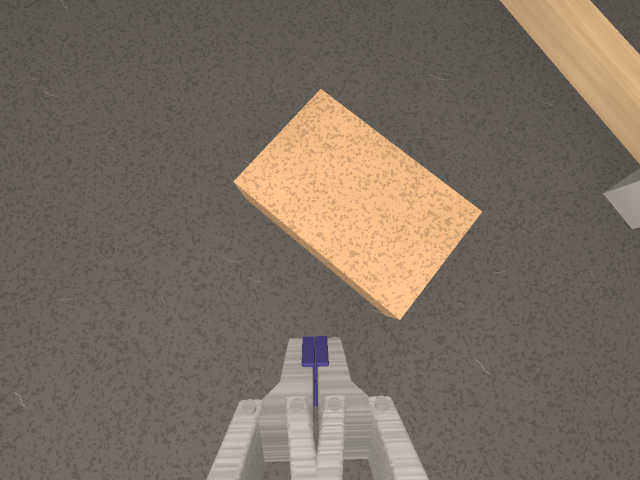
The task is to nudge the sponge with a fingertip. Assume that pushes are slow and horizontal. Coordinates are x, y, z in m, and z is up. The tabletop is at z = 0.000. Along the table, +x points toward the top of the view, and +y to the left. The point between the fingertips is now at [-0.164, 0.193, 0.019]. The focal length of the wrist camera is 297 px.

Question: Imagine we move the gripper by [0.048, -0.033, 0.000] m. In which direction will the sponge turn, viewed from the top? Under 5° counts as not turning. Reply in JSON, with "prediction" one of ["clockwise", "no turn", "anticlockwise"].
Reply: {"prediction": "anticlockwise"}
